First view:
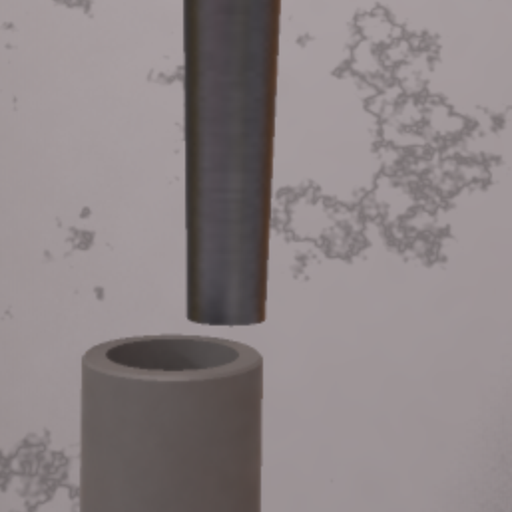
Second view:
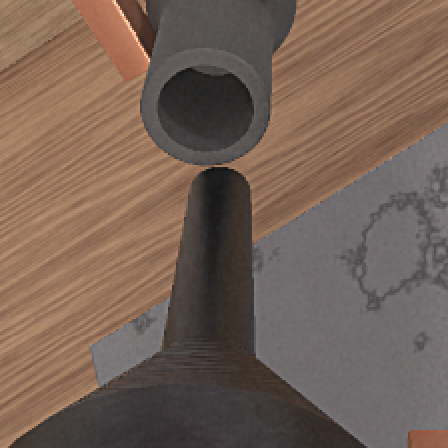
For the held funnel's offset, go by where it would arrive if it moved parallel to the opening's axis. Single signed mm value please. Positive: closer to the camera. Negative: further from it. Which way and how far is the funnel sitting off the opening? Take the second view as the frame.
-14.7

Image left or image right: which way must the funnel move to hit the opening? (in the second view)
Image left

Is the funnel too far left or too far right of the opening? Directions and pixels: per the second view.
right

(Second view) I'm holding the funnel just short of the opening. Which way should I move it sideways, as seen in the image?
Left.
